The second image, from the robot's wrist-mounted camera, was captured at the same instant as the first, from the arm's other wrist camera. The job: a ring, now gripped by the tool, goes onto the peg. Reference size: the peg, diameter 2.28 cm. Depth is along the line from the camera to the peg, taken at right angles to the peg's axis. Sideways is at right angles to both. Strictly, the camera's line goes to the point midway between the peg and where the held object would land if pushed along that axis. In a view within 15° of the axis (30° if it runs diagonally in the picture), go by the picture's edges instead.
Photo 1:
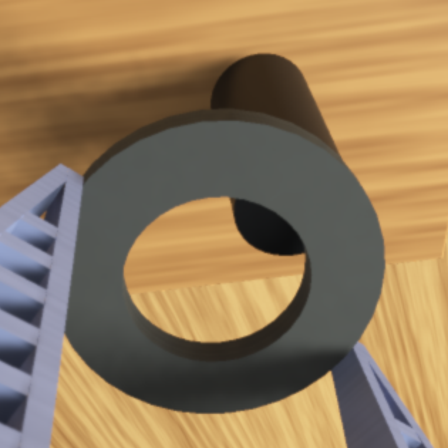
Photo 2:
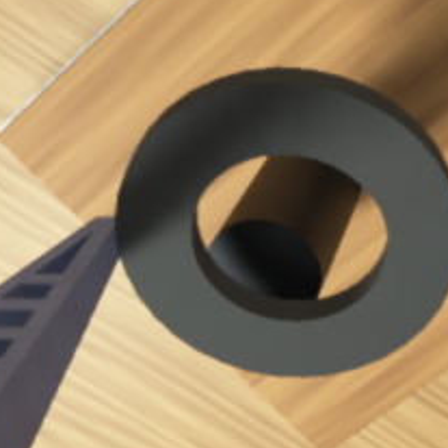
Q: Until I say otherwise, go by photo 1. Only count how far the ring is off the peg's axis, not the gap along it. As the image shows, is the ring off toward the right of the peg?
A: No
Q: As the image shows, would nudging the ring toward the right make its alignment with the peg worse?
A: No
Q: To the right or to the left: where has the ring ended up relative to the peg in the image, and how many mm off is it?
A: To the left, 17.0 mm
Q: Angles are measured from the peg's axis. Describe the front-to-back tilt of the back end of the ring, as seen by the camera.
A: Leaning toward the camera
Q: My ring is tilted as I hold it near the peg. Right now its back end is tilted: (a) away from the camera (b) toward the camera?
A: b
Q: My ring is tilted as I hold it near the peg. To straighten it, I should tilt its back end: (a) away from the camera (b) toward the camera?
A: a
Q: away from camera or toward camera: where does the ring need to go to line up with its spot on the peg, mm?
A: toward camera, 2.9 mm
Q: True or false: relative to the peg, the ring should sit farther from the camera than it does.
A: False
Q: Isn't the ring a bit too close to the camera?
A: No
